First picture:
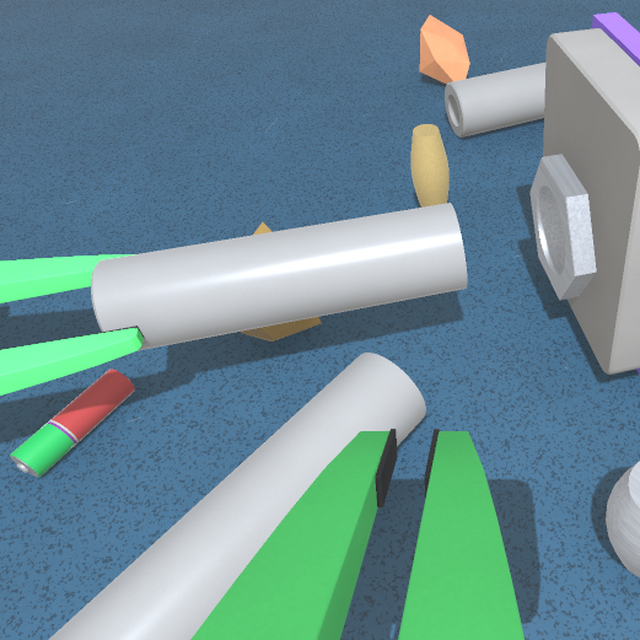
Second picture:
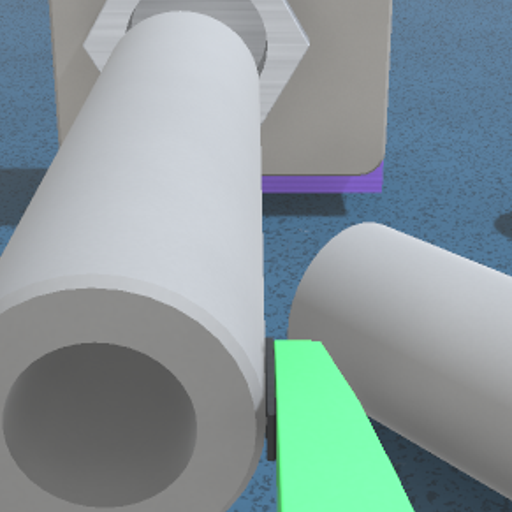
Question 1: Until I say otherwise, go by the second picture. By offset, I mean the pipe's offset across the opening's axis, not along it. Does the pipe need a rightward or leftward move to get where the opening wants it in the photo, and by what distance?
Rightward, 1.1 mm
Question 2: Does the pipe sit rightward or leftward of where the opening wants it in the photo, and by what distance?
Leftward, 1.1 mm
